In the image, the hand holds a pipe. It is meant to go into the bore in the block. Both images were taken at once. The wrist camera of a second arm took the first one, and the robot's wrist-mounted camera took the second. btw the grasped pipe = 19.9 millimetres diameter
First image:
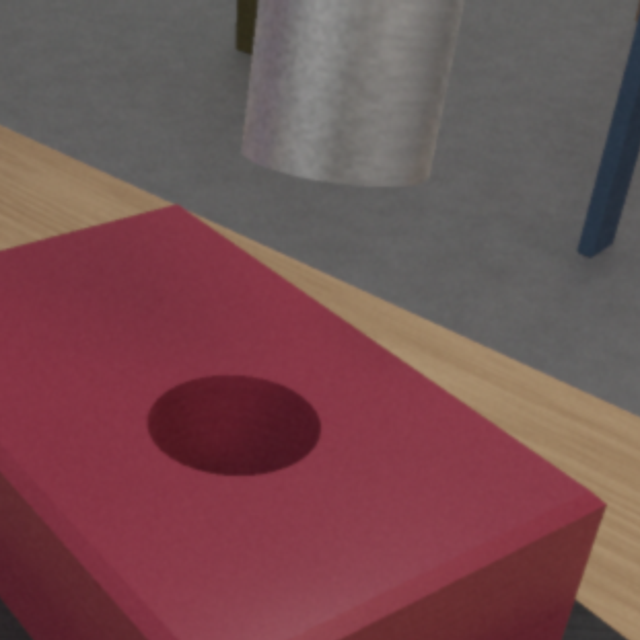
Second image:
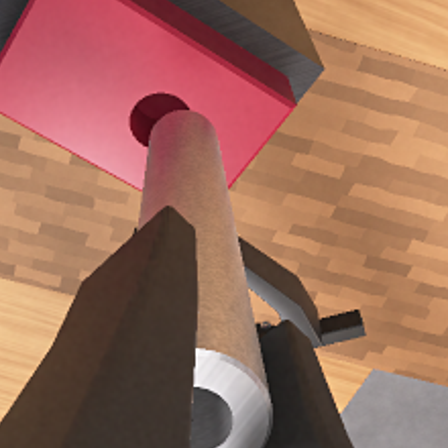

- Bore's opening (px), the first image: (234, 422)
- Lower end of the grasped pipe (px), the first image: (335, 162)
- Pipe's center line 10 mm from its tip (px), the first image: (351, 60)
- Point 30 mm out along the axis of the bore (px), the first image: (246, 181)
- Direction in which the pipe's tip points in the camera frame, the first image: [-0.11, 0.85, 0.51]
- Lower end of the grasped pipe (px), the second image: (183, 143)
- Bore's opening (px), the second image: (161, 122)
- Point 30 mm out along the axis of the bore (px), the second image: (159, 167)
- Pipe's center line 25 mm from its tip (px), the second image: (184, 169)
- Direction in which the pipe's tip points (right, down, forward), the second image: [0.04, -0.34, 0.94]
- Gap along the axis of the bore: 30.4 mm
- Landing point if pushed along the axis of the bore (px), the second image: (182, 100)
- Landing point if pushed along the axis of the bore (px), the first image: (310, 403)
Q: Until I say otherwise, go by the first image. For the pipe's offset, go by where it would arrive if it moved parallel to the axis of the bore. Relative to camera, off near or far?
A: Far
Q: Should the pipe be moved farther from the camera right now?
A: No
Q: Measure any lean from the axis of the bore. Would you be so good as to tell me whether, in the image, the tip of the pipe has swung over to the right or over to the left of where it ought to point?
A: It has swung 3° over to the left.
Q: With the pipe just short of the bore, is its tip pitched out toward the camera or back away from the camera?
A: Out toward the camera
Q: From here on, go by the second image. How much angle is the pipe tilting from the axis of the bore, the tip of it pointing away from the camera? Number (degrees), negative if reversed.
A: +12
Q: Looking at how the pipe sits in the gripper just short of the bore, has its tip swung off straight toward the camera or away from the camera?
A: Its tip has swung 12° away from the camera.
